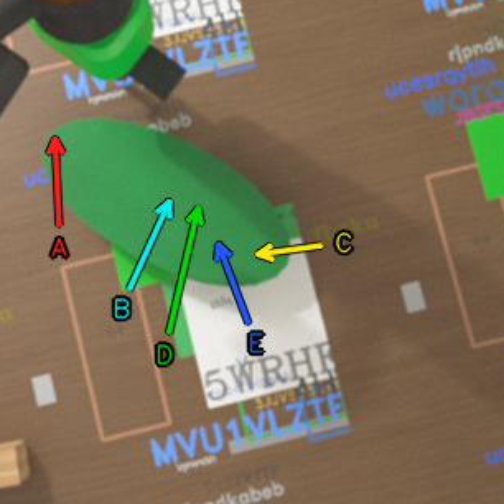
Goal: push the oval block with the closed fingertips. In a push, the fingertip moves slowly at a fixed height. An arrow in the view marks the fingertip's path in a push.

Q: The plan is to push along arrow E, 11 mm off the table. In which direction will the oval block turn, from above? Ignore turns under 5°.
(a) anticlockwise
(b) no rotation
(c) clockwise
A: a
